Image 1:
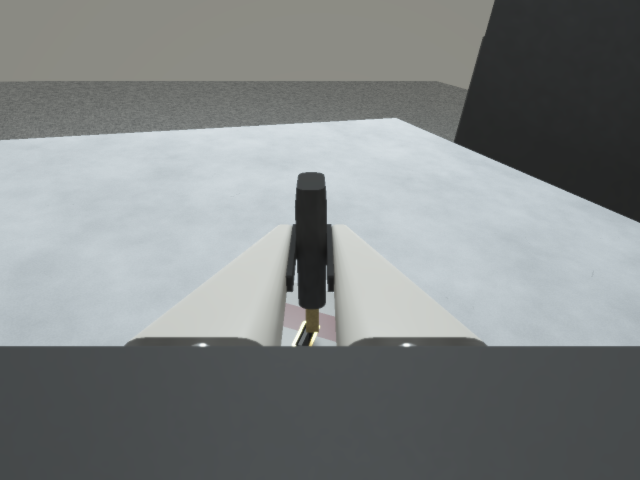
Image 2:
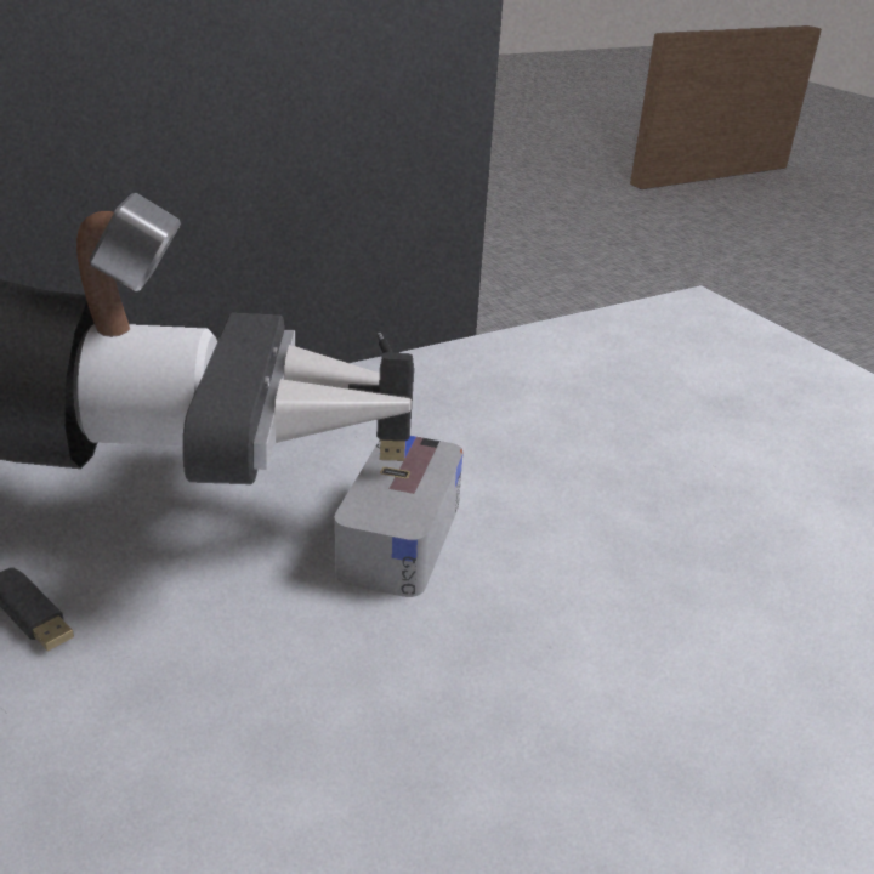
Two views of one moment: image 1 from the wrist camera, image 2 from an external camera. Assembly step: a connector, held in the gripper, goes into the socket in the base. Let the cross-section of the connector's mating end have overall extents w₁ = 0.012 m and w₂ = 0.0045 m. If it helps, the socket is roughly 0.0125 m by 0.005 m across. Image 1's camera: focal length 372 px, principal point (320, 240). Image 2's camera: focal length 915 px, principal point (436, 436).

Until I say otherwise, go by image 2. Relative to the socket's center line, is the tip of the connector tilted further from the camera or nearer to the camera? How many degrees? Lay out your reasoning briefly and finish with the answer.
Tip at (391, 458)
50 mm back along its center line: (397, 363)
If it were straight, that would be at (394, 367)
The difference has a component of 4.3 px further from the camera
At about 1.03 px/mm, that's 4.3 / 1.03 = 4.2 mm
Its tail end leans asin(4.2 / 50) = 5° that way, so its tip points nearer to the camera
=> nearer, 5 degrees
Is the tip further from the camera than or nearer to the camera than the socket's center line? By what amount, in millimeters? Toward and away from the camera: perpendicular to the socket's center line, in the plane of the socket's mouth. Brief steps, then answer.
Image 2: tip at (391, 458), socket at (395, 472)
Image 1: tip at (312, 321), socket at (306, 335)
Let g be the gap along the axis, d the offset away from image 2's camera, and s the offset to the right in image 2
s ≈ -1.8 mm
In image 2 it looks 6.7 mm out along the axis: 0.82 g + 0.57 d = 6.7
In image 1 it looks 1.8 mm across the axis (right is positive): -1.0 d - 0.02 s = 1.8
Solving: g = 9.4 mm, d = -1.8 mm
=> nearer, 1.8 mm
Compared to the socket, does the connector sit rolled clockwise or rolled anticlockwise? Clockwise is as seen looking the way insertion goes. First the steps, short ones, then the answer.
Across its tip, its midline runs from (379, 458) to (404, 459)
Matched to the socket, that would run from (380, 456) to (403, 461)
So it's rolled about 17° anticlockwise
=> anticlockwise
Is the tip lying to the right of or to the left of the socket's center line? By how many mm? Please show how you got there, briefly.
Tip at (391, 458), socket at (395, 472)
Gap along the axis ≈ 9.4 mm
Pushed straight in, it lands at (391, 474)
Its miss has a component of 3.6 px to the left
Scale that way ≈ 2.04 px/mm
Offset = 3.6 / 2.04 = 1.8 mm
=> left, 1.8 mm
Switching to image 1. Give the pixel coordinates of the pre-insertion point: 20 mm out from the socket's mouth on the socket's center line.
(310, 294)
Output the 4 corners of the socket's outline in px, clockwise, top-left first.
(305, 322), (317, 325), (307, 349), (294, 345)
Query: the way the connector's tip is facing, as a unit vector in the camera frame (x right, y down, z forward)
[0.00, 0.86, 0.51]
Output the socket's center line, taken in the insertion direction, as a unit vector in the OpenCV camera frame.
[-0.08, 0.84, 0.53]
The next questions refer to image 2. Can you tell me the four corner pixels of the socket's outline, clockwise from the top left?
(384, 467), (408, 472), (405, 477), (381, 473)
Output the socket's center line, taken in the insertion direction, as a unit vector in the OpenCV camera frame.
[-0.05, 0.84, 0.53]
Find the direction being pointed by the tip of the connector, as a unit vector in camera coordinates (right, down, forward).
[-0.07, 0.88, 0.46]
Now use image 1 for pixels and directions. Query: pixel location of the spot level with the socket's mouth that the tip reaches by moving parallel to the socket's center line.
(310, 339)
